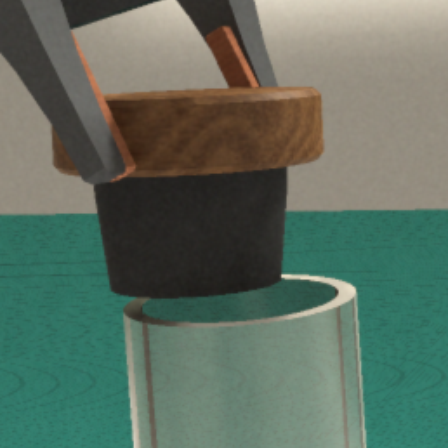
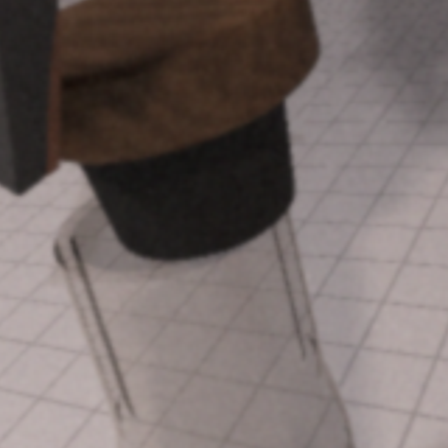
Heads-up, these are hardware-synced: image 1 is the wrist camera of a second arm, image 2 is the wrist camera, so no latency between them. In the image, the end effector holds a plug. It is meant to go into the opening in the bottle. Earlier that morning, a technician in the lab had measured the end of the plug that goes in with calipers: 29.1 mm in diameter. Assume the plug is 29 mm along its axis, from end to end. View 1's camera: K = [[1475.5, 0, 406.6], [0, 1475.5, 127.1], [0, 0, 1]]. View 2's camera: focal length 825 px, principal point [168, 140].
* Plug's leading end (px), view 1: [196, 283]
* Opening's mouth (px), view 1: [240, 299]
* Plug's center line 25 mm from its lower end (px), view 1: [188, 120]
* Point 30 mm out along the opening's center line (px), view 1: [226, 101]
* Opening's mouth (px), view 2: [167, 214]
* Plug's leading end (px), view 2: [204, 206]
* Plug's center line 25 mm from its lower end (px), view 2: [153, 42]
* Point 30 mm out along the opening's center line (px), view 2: [111, 21]
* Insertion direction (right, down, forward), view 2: [0.25, 0.90, 0.37]
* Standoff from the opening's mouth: 2.2 mm
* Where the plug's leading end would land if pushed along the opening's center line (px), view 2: [208, 220]
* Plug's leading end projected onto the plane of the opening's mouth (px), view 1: [197, 297]

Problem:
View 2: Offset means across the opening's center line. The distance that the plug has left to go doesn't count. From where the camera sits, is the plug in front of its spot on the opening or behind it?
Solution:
in front

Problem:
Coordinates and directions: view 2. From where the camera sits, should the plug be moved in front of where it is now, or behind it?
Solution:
behind

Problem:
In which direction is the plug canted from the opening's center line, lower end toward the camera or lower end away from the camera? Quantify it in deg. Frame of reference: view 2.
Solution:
Away, 1.9°

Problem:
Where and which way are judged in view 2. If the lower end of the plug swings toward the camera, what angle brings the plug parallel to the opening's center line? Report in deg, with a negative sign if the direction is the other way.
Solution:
1.9

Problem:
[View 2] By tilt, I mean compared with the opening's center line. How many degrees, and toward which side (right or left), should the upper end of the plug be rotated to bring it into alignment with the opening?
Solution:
1.8° to the right

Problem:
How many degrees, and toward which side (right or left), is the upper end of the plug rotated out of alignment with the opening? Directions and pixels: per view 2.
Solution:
1.8° to the left

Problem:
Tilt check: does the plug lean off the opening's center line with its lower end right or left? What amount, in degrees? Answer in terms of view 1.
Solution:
Left, 1.3°
